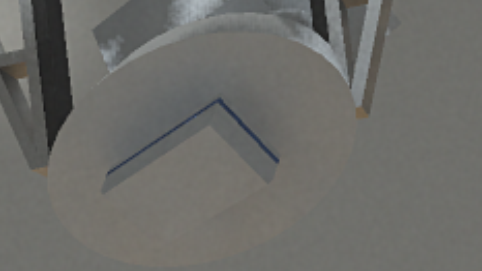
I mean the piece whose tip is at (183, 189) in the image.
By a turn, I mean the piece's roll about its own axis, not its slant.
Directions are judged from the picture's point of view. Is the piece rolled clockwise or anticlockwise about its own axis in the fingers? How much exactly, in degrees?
anticlockwise, 26°
